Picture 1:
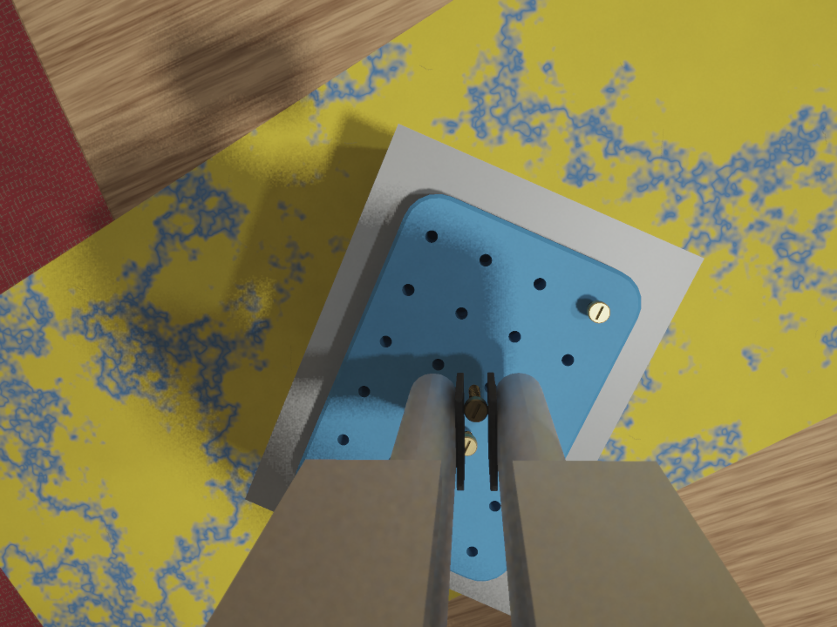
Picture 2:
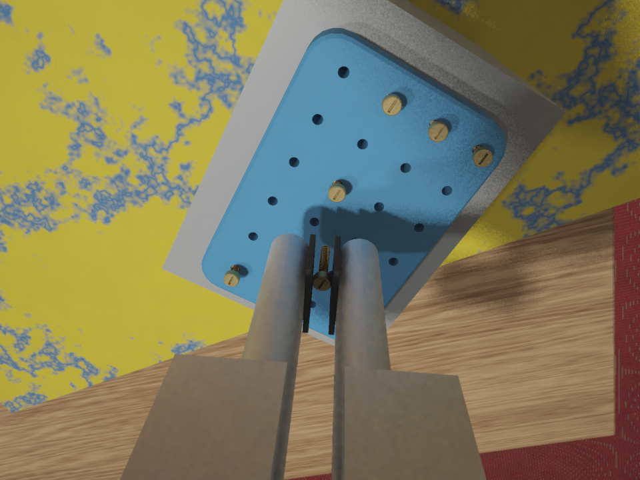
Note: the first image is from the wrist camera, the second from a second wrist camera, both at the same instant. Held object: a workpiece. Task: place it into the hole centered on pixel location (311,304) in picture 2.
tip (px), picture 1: (474, 389)
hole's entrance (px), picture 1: (485, 260)
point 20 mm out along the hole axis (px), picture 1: (488, 268)
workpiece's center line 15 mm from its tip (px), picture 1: (475, 406)
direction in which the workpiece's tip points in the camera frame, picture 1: [0.06, -0.15, 0.99]
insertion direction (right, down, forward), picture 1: [0.07, -0.18, 0.98]
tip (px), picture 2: (325, 248)
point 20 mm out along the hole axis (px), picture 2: (307, 340)
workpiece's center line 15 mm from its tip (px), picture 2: (322, 276)
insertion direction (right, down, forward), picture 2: [0.06, -0.51, 0.86]
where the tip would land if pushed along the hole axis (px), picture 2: (327, 230)
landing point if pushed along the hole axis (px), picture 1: (473, 377)
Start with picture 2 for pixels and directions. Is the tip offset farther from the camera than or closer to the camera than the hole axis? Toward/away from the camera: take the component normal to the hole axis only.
closer
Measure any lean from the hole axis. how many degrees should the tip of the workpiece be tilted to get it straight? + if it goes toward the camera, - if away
-2°
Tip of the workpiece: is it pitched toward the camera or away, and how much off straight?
Toward, 2°
